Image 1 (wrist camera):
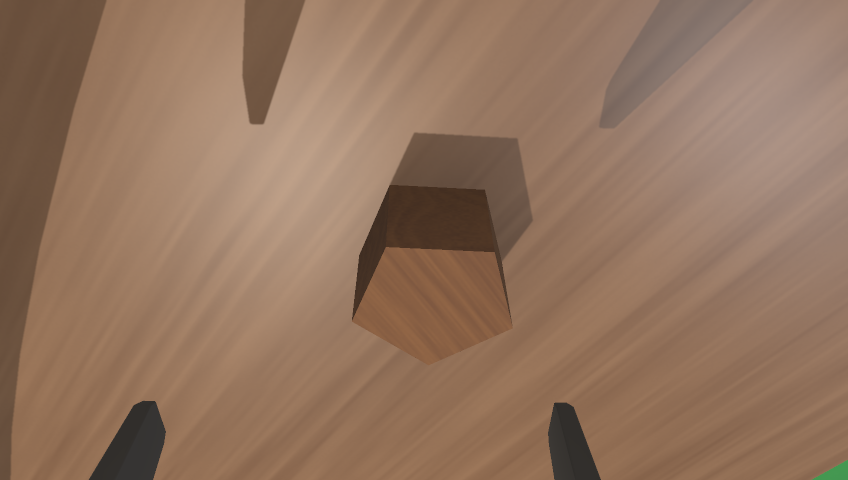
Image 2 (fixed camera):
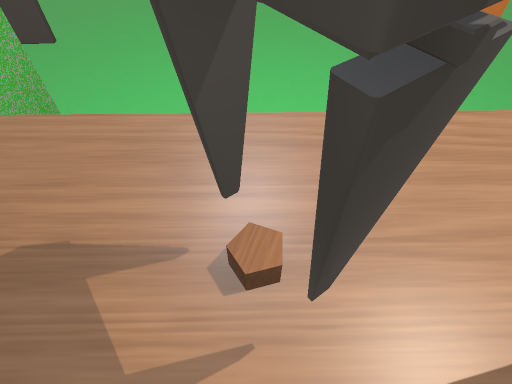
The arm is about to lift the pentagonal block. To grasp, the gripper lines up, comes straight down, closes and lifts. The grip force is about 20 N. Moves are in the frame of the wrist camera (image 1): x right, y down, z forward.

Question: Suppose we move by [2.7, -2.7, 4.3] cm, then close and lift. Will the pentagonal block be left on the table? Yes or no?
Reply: No

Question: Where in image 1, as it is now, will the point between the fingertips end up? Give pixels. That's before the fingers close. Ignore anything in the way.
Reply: [483, 264]

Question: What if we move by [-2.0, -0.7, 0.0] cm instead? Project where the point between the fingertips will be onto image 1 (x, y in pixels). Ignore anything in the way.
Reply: [250, 383]

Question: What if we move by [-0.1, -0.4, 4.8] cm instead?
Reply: [372, 352]

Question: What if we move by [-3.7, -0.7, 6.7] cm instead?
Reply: [251, 331]

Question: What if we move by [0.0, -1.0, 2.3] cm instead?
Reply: [367, 344]

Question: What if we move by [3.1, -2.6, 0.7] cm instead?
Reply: [518, 278]

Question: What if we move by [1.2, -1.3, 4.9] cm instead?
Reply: [420, 317]
